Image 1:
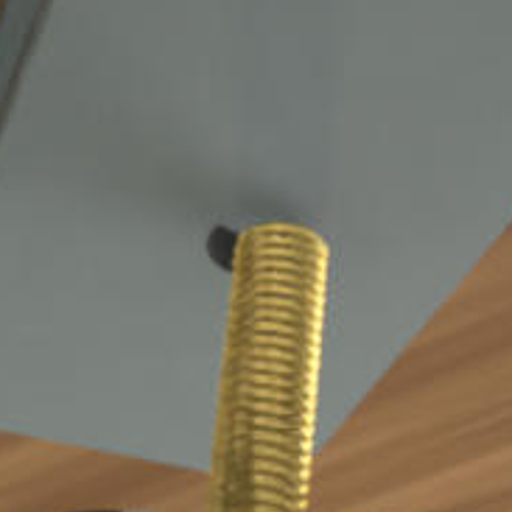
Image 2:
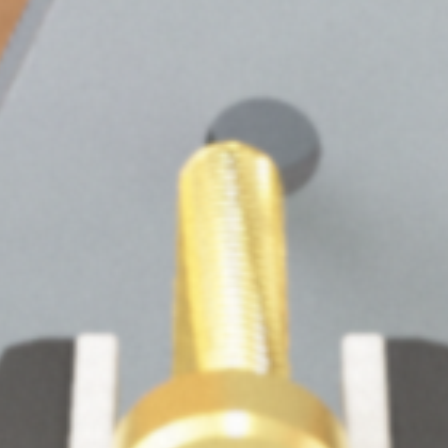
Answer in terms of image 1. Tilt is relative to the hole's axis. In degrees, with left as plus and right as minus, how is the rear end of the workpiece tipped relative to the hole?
+3°
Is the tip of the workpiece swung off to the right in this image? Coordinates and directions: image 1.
Yes.
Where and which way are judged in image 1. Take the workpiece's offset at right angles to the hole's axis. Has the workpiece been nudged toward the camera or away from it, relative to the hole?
Toward it
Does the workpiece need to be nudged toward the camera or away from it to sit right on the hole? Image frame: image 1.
Away from it
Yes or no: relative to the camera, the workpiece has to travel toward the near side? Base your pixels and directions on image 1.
No
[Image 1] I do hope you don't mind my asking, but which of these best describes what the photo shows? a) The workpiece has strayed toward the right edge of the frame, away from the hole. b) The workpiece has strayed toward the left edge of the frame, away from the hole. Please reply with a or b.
a
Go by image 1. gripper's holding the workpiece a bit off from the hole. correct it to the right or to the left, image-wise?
to the left
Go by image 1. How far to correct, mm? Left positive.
2.2 mm
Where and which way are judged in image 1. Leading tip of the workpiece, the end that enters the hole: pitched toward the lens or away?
Toward the lens
